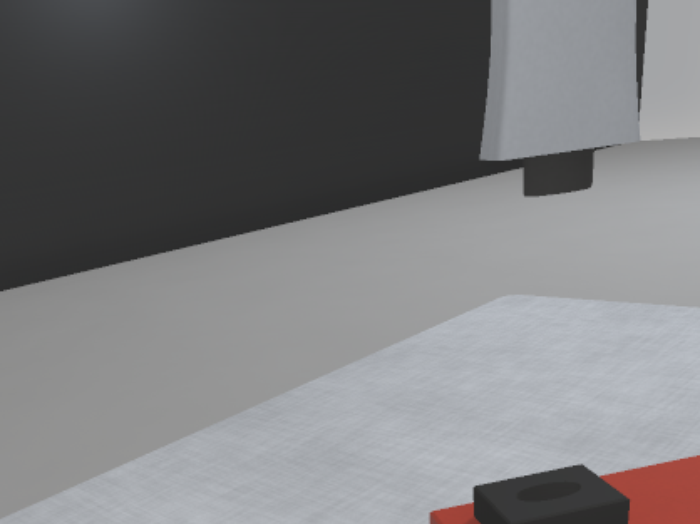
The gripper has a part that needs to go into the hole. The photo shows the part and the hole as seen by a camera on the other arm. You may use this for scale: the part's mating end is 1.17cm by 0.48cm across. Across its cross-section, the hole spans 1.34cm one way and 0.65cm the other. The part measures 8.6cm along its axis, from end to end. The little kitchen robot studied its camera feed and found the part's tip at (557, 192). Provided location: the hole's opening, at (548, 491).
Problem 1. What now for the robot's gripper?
It's lined up and straight, so guide it straight in.
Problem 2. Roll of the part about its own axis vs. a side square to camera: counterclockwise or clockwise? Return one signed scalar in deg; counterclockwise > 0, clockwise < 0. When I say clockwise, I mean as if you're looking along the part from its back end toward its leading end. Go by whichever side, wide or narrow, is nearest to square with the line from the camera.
+28
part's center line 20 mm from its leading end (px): (562, 46)
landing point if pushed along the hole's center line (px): (548, 491)
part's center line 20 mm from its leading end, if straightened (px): (562, 46)
